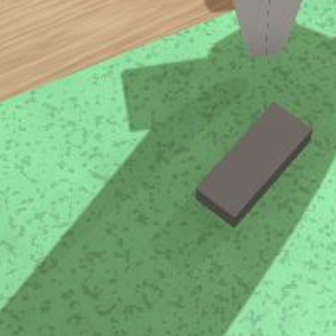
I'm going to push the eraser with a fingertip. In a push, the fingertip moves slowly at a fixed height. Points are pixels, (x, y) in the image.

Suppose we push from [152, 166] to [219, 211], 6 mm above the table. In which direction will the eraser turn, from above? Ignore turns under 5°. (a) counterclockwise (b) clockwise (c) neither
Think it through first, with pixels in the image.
In the image, it goes mostly right.
The center of mass is at [254, 164].
The push's line passes below the center of mass.
Pushing right, below the center of mass, turns it counterclockwise.
Answer: a
